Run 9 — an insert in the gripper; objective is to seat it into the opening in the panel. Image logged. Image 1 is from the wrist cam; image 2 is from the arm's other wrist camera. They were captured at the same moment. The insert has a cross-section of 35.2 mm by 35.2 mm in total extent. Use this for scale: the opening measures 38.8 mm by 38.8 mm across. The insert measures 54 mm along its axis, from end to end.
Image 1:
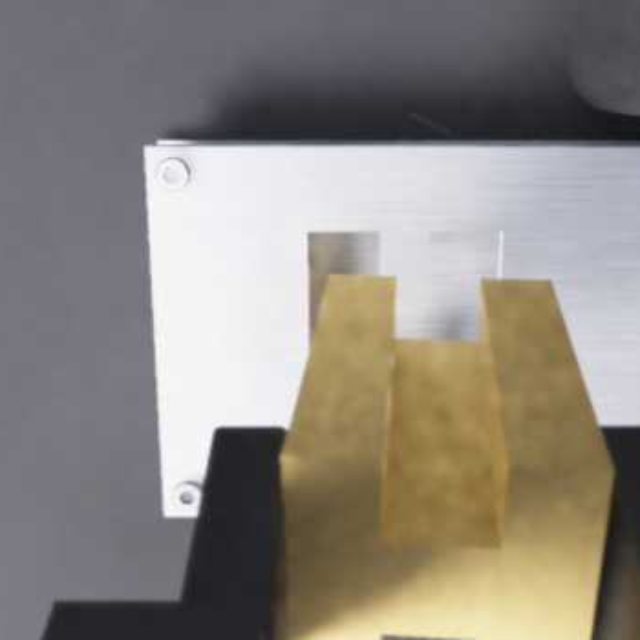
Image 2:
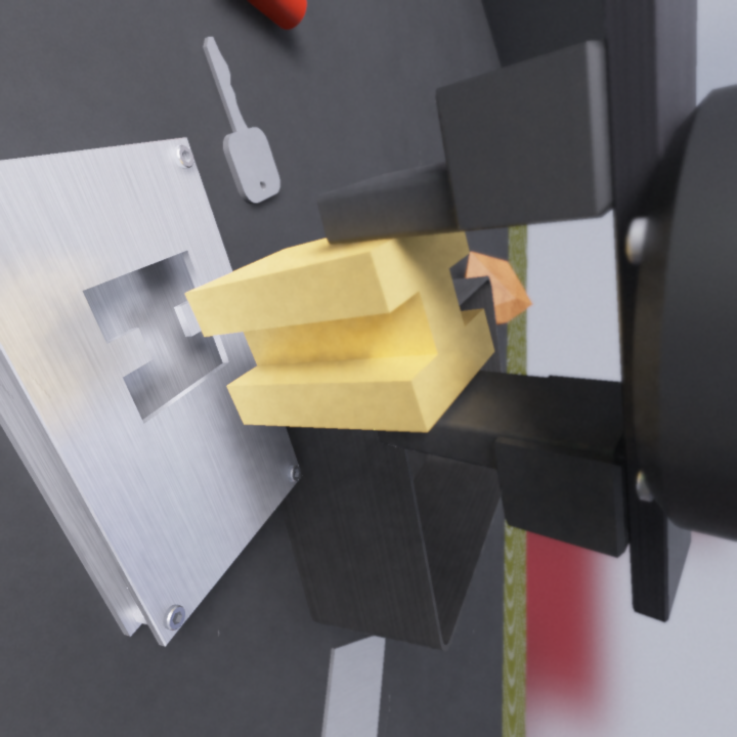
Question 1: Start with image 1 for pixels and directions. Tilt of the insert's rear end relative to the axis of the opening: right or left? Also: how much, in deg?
Left, 8°

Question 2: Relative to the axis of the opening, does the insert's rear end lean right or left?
Left

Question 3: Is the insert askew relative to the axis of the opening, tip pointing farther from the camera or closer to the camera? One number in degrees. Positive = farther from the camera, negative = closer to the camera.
-8

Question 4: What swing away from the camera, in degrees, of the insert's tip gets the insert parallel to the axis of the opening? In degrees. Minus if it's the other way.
8

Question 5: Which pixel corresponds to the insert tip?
(434, 375)

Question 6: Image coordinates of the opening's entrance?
(403, 326)

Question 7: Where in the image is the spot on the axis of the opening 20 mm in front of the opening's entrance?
(411, 354)

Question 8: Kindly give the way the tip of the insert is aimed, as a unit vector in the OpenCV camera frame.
[0.09, -0.43, 0.90]

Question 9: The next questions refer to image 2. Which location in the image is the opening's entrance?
(167, 332)

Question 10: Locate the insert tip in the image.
(265, 332)

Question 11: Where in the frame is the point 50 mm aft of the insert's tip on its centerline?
(426, 312)

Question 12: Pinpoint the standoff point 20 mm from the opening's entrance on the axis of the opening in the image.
(219, 327)

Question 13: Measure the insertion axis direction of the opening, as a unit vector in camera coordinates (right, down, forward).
[-0.89, 0.04, 0.45]

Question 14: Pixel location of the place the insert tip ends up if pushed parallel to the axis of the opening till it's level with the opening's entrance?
(171, 339)

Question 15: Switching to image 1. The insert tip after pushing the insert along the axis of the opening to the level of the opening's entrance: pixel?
(416, 323)

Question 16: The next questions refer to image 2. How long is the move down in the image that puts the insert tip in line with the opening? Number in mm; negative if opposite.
-2.4

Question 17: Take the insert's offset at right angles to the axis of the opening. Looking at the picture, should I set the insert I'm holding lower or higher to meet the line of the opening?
higher
